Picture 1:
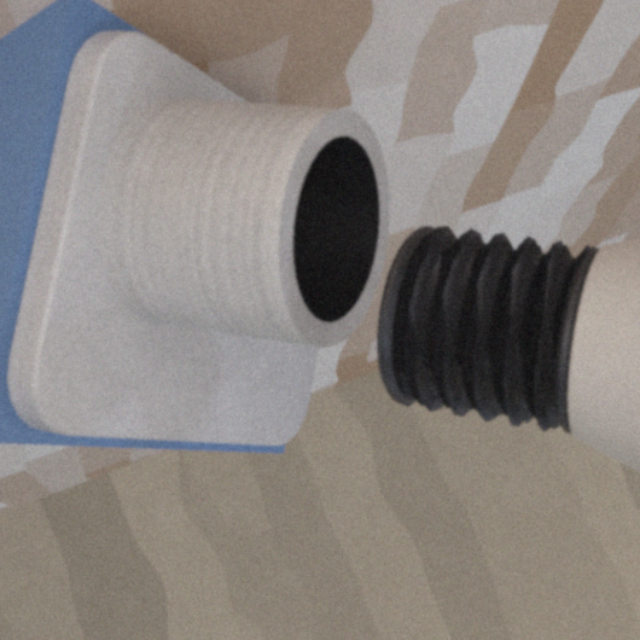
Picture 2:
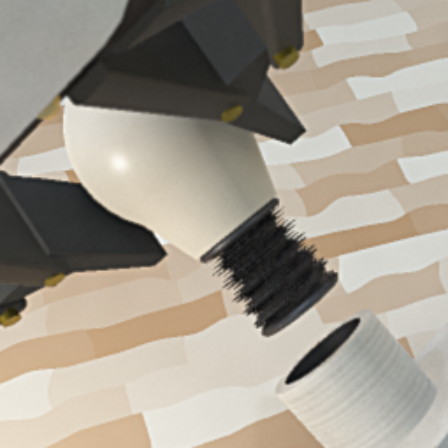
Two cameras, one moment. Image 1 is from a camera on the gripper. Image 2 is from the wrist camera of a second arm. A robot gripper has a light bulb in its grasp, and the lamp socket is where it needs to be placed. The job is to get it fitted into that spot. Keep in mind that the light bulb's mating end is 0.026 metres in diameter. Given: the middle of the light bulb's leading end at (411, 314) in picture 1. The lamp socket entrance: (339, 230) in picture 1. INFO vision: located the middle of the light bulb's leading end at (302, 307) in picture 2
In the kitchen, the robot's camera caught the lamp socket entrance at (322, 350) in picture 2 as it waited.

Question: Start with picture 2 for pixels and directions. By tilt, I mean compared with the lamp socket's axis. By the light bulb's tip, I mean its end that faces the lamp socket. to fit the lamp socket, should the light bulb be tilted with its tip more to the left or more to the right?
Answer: right

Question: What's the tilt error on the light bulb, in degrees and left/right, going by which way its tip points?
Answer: 2° left

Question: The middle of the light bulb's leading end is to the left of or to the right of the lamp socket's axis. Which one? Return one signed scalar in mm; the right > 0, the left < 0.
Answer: +4

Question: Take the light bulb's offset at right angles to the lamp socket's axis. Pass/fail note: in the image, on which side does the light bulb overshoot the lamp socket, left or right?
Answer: Right

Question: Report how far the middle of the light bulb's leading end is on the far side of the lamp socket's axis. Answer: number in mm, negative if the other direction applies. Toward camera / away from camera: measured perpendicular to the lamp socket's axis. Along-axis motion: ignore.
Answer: -10

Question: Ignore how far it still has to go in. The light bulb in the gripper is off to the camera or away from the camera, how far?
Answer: To the camera, 10 mm.
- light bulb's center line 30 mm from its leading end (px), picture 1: (622, 346)
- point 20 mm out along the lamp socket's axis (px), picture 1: (468, 244)
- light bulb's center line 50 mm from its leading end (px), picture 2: (173, 148)
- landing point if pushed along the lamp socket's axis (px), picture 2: (337, 347)
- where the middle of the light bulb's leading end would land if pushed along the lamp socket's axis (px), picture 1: (322, 302)

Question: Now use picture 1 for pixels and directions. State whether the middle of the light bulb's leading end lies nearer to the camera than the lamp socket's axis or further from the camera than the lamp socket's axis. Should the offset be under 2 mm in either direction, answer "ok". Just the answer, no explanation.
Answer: nearer

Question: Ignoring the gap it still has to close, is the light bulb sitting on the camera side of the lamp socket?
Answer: Yes

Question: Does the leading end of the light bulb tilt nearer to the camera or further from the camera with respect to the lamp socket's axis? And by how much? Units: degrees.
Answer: nearer, 2 deg

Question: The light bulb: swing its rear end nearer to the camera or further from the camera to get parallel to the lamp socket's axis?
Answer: nearer
